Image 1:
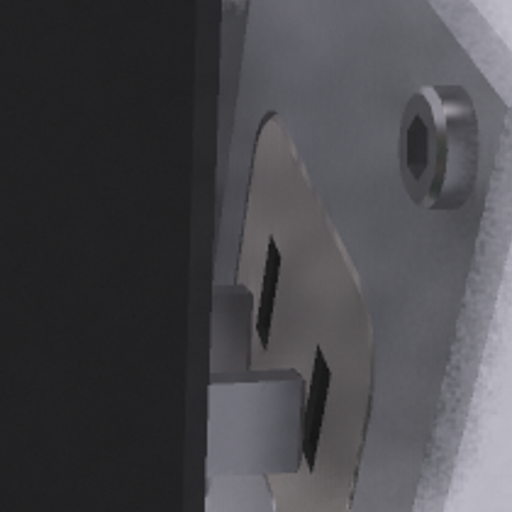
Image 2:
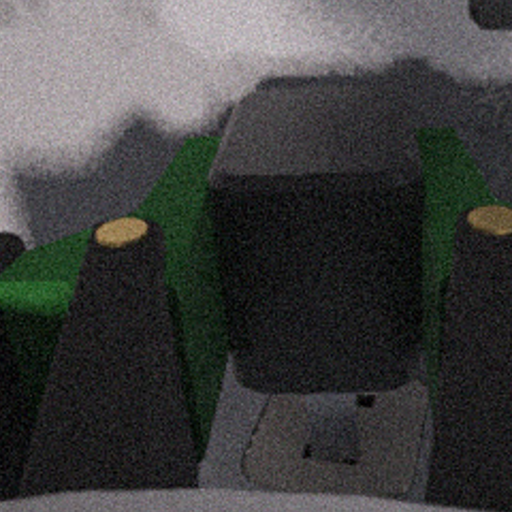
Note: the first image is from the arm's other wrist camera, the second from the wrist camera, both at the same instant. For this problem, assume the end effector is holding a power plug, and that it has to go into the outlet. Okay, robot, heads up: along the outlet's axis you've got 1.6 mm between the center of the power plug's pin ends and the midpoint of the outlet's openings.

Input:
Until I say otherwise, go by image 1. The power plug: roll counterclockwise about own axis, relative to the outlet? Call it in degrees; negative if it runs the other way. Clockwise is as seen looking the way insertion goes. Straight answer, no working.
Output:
11
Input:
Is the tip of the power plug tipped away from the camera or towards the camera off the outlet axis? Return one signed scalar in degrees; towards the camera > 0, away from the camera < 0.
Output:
1
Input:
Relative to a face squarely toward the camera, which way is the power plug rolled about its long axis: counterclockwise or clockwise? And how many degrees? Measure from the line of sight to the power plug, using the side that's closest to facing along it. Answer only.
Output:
Clockwise, 27°
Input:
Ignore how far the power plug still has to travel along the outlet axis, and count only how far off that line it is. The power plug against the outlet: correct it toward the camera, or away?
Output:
away
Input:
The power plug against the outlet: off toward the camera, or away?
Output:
toward the camera
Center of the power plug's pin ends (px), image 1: x=274, y=373
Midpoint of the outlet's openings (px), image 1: x=290, y=349
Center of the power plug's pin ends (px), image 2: x=336, y=428
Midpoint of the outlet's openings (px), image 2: x=340, y=425
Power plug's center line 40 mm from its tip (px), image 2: x=319, y=166
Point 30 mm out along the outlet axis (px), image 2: x=338, y=242
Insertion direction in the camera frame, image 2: [0.00, 0.93, 0.37]
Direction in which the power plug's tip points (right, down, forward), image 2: [0.05, 0.92, 0.38]
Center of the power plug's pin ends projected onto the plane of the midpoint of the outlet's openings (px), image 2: x=336, y=436
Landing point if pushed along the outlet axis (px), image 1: x=299, y=372
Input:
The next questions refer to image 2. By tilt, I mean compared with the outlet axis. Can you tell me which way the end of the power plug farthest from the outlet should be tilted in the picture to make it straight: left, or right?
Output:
Right
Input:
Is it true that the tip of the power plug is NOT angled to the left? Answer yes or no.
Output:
yes
